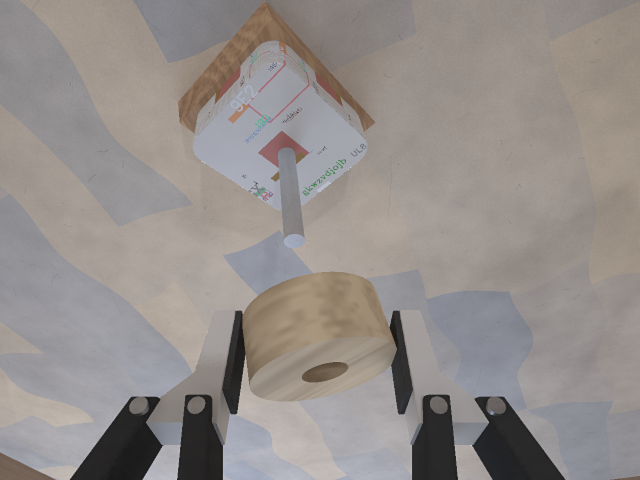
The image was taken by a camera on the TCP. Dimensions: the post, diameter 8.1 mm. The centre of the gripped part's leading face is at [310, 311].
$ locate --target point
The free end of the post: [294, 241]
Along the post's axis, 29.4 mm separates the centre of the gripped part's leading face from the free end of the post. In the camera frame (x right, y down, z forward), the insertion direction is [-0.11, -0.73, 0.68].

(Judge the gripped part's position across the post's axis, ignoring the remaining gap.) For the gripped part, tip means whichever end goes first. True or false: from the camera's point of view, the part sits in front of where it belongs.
False

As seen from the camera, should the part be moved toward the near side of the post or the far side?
near

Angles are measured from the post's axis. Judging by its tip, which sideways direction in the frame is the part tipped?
Left

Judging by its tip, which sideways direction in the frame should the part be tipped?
Right

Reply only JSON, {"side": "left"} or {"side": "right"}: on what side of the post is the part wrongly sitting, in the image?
{"side": "right"}

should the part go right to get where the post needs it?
no

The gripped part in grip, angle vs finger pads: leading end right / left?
left

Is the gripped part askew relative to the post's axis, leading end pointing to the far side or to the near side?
near side

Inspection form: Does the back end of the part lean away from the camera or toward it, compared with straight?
The back end leans 3.9° away from the camera.
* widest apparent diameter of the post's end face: 21 px
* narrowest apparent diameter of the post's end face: 14 px
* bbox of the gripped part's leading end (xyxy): [241, 271, 376, 343]
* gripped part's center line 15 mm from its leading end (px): [320, 352]
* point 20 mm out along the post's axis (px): [298, 283]
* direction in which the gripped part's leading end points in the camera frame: [-0.22, -0.76, 0.62]
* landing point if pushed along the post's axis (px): [303, 246]
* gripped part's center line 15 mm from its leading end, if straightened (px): [315, 351]
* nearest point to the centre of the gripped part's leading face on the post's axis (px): [300, 306]
